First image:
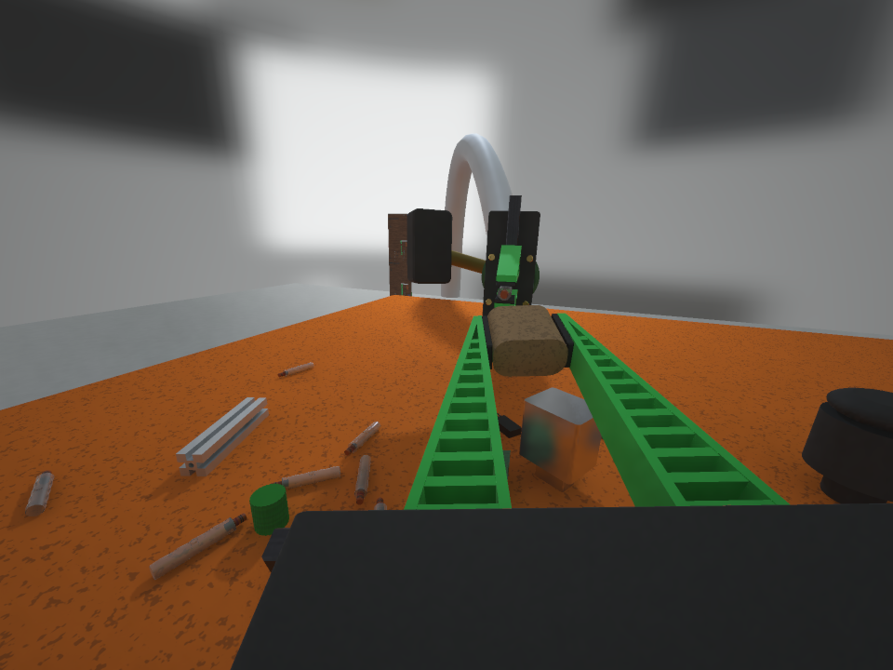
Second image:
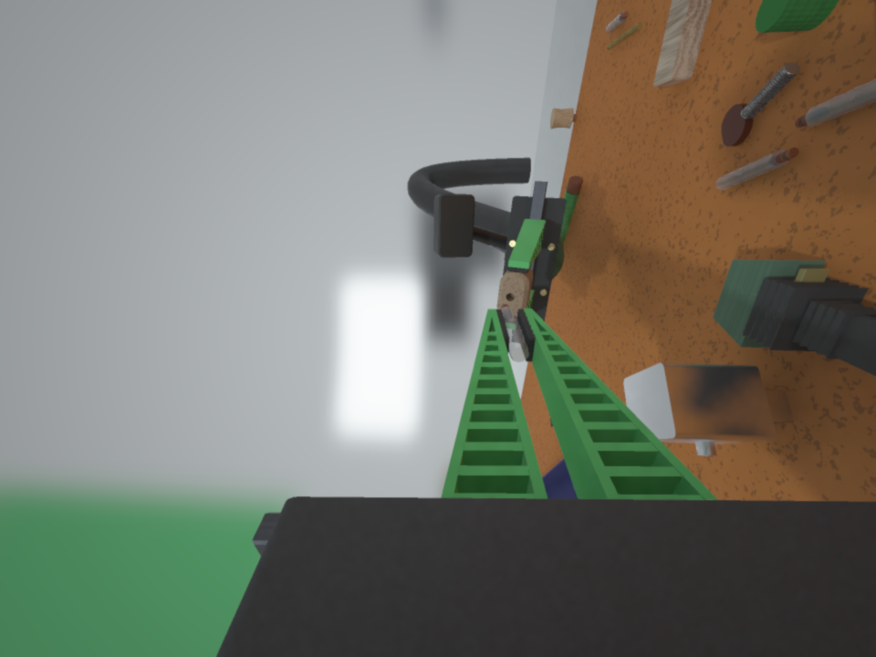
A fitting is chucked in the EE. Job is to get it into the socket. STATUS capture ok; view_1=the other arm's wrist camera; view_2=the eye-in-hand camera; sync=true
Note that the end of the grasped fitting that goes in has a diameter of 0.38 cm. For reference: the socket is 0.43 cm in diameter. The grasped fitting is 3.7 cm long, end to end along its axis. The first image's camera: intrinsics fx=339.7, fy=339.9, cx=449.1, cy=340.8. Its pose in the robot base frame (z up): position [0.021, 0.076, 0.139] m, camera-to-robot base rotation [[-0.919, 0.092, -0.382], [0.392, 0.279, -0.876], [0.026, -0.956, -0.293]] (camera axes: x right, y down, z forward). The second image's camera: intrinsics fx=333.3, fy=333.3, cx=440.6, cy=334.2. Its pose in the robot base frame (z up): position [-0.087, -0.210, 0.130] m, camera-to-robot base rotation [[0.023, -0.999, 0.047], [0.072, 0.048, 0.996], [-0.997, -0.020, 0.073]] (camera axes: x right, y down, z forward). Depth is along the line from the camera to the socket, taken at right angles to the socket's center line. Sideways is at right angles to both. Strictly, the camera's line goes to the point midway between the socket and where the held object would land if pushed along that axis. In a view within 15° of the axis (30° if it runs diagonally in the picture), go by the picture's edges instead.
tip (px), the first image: (504, 294)
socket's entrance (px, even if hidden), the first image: (516, 317)
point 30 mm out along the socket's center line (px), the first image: (506, 289)
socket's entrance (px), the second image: (510, 297)
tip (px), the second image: (504, 307)
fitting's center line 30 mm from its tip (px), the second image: (516, 344)
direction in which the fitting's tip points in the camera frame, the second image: [0.02, -0.52, 0.86]
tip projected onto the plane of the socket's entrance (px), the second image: (512, 293)
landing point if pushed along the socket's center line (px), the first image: (511, 319)
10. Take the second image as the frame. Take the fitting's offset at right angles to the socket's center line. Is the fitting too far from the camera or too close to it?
Too close to the camera, by 2 mm.
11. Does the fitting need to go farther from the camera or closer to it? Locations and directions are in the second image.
Farther from the camera, by 2 mm.
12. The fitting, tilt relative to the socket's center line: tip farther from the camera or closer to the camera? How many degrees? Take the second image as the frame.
closer, 3°
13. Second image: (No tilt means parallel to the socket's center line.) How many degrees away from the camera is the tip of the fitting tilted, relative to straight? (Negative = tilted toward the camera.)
-3°
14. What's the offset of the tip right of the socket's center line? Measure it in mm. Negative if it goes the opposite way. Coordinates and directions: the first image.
-2
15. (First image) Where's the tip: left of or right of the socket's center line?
left
